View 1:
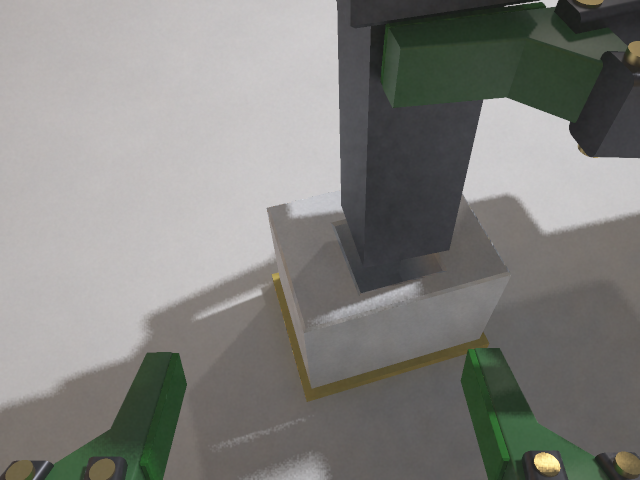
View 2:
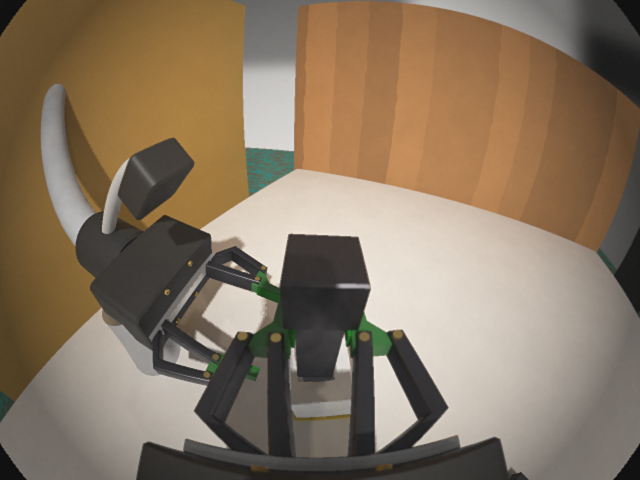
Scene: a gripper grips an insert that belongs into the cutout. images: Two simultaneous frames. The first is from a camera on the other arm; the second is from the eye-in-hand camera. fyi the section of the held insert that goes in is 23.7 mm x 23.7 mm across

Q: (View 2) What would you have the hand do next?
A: Swing the insert's tail end 5.1 degrees to the left, pivoting on its tip. Turn it 3.3 degrees anticlockwise, as seen from its tail end. Move the insert 1.1 mm further from the camera. Then guide it straight in.
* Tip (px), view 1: (392, 226)
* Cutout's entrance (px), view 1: (387, 245)
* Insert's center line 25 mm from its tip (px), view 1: (399, 157)
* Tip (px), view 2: (314, 362)
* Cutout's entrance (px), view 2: (315, 366)
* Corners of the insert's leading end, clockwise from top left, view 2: (298, 347), (331, 348), (332, 377), (297, 376)
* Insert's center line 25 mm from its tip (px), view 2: (316, 345)
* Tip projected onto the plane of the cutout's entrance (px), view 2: (315, 367)
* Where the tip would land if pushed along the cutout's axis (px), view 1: (390, 245)
